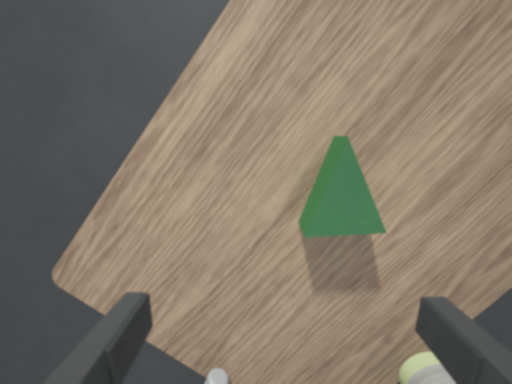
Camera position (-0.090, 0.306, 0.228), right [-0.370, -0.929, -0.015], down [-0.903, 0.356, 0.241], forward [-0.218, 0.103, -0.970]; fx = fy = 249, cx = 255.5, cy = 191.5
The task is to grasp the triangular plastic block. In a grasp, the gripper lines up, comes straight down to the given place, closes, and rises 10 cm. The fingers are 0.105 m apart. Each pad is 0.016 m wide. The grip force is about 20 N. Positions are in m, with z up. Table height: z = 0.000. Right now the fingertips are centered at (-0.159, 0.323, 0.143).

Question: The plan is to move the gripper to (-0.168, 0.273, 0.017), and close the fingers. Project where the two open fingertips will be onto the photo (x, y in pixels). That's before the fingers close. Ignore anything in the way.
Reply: (267, 200) and (388, 201)

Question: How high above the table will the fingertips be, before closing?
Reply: 0.017 m

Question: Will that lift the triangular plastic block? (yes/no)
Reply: yes
